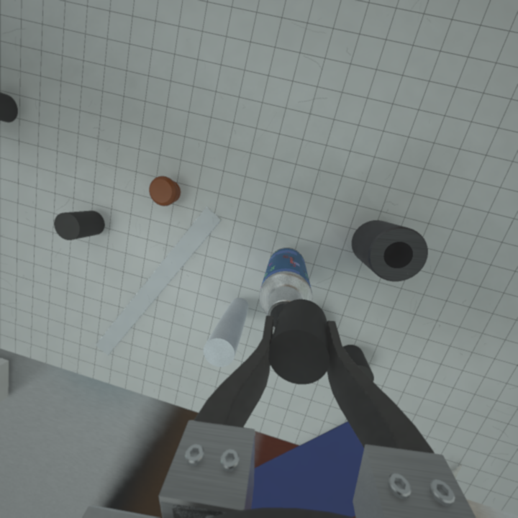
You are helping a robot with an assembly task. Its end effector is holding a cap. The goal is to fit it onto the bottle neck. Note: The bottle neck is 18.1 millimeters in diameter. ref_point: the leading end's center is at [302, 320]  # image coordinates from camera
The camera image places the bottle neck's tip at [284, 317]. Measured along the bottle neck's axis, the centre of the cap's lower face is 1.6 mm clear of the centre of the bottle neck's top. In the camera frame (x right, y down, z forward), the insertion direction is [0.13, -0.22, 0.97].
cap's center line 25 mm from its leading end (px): [298, 350]
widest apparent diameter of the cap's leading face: 48 px
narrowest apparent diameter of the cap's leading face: 43 px
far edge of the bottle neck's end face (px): [285, 334]
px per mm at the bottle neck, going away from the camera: 1.9
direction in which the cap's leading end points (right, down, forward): [0.23, -0.21, 0.95]
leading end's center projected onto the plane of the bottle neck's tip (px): [302, 319]
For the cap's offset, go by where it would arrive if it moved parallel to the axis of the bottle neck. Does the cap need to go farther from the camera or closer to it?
Closer to the camera, by 1 mm.
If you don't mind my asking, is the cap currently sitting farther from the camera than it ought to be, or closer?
farther
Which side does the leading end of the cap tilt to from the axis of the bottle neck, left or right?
right
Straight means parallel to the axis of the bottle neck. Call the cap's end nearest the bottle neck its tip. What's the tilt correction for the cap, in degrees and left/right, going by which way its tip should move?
6° left
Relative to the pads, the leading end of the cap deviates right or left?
right
